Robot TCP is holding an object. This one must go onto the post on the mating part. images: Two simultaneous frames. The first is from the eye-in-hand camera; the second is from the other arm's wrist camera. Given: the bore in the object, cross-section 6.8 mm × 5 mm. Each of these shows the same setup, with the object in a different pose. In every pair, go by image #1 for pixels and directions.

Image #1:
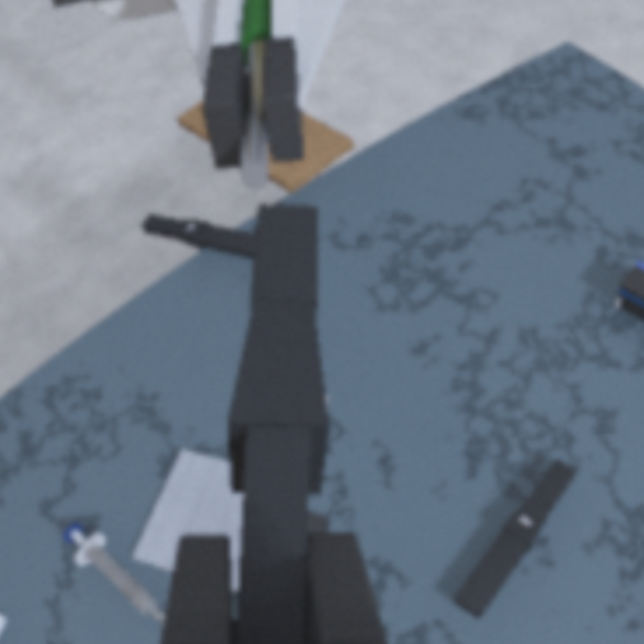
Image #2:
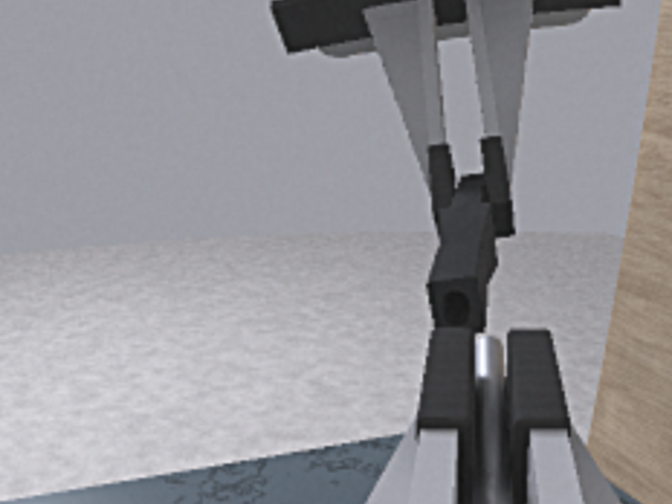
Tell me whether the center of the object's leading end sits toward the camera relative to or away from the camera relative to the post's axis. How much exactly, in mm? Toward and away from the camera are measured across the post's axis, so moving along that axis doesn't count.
Toward, 1.7 mm
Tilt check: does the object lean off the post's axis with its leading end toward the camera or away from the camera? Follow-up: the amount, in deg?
Away, 0.5°
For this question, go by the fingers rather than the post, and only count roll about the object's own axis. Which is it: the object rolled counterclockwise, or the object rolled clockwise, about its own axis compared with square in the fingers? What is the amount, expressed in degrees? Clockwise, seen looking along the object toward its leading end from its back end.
0.0°
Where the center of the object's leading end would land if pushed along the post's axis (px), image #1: [286, 168]

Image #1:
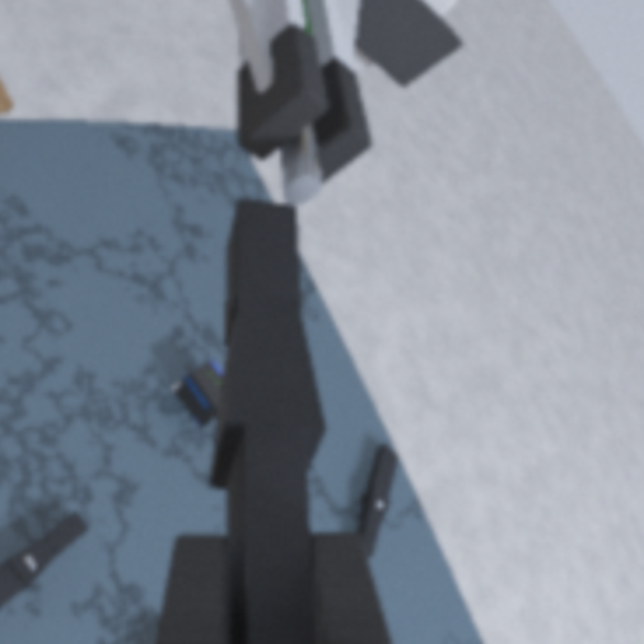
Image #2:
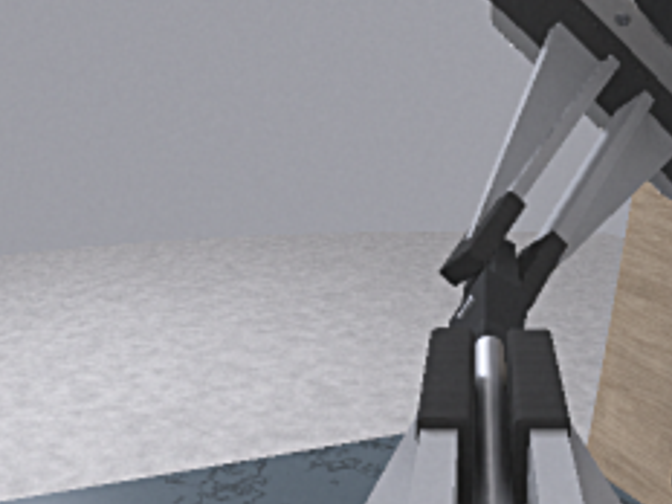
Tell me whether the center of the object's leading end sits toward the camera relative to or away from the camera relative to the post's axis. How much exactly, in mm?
Away, 6.3 mm
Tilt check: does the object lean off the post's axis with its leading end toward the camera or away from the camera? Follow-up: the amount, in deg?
Toward, 0.3°
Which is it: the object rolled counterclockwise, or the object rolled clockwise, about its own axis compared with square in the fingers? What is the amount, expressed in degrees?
Clockwise, 10.8°
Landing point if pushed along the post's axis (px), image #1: [261, 225]

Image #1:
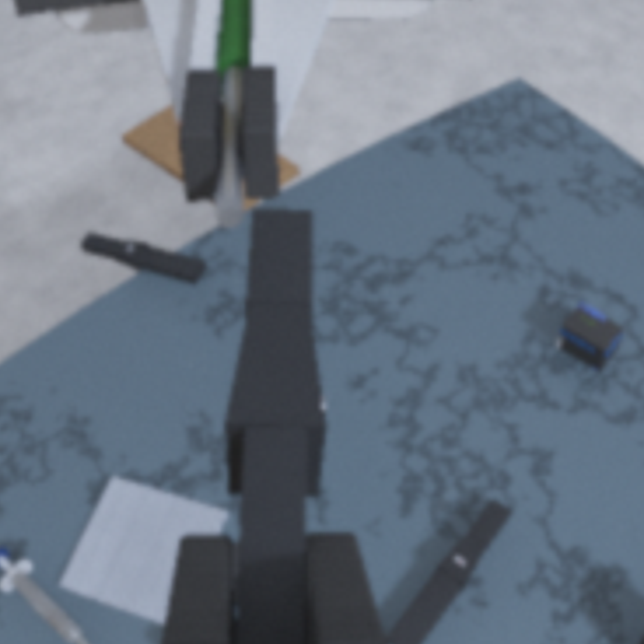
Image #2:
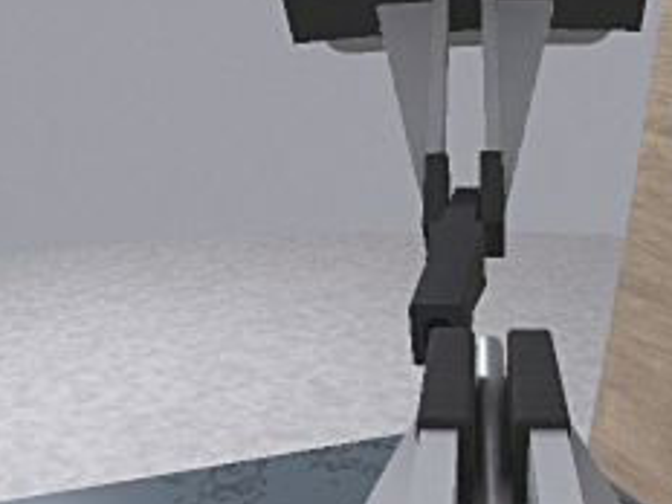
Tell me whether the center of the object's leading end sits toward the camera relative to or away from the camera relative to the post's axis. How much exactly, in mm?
Toward, 0.5 mm
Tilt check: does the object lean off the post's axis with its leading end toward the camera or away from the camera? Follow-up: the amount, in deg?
Away, 0.1°
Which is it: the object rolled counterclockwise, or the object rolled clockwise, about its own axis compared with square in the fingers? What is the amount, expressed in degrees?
0.0°
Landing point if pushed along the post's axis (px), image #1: [280, 210]

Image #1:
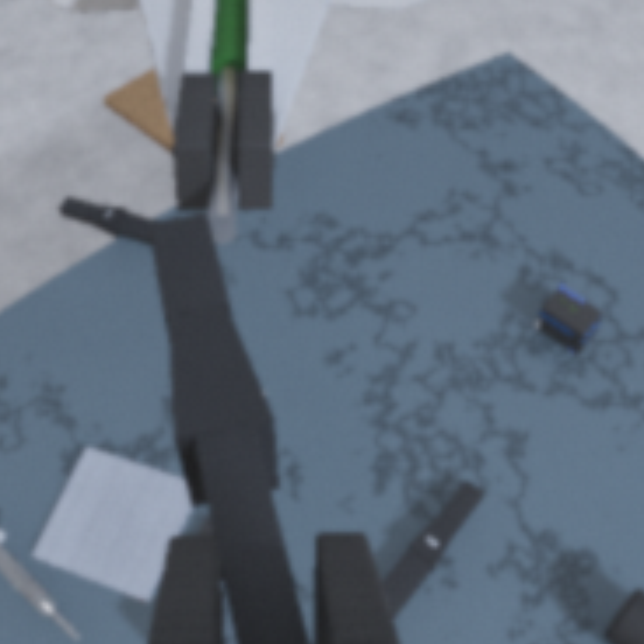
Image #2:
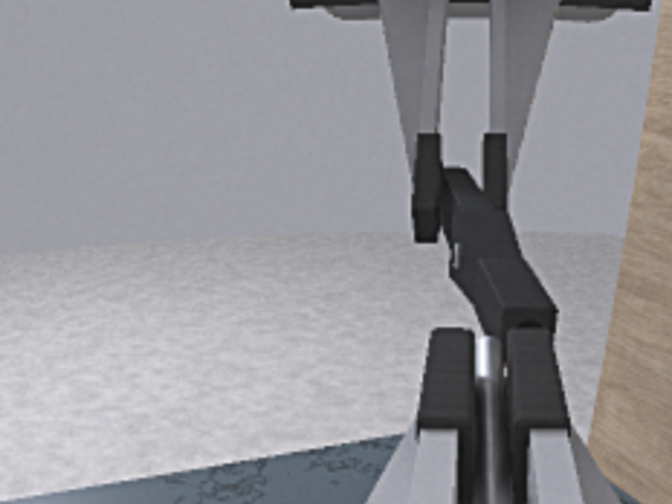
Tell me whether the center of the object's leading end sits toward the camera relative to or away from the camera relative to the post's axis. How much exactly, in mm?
Toward, 0.3 mm
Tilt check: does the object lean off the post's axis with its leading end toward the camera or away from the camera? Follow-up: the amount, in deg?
Away, 4.9°
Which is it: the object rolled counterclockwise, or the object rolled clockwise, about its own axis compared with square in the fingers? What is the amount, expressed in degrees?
Counterclockwise, 3.9°
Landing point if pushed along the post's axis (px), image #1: [183, 226]

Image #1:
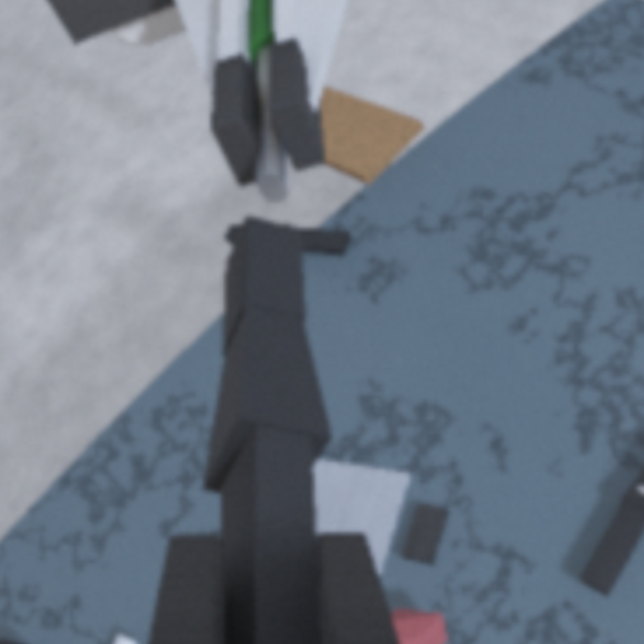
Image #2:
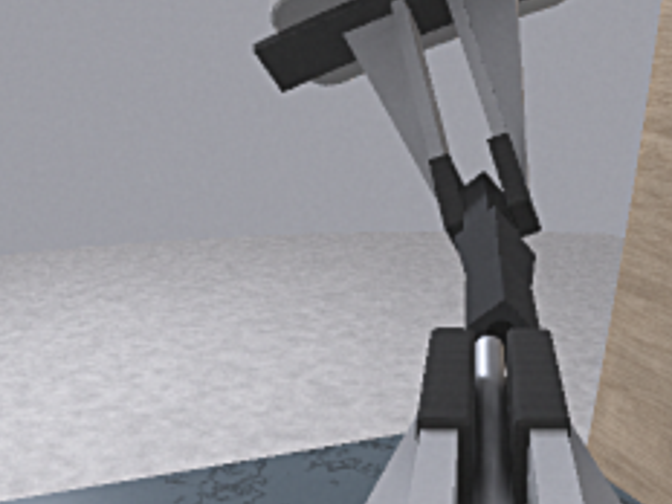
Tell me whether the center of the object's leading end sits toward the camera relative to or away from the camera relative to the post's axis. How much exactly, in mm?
Away, 2.9 mm
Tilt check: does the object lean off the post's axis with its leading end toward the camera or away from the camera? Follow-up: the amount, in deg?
Away, 4.0°
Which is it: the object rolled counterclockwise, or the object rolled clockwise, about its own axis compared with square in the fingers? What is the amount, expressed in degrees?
Clockwise, 19.1°
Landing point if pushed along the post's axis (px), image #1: [262, 202]
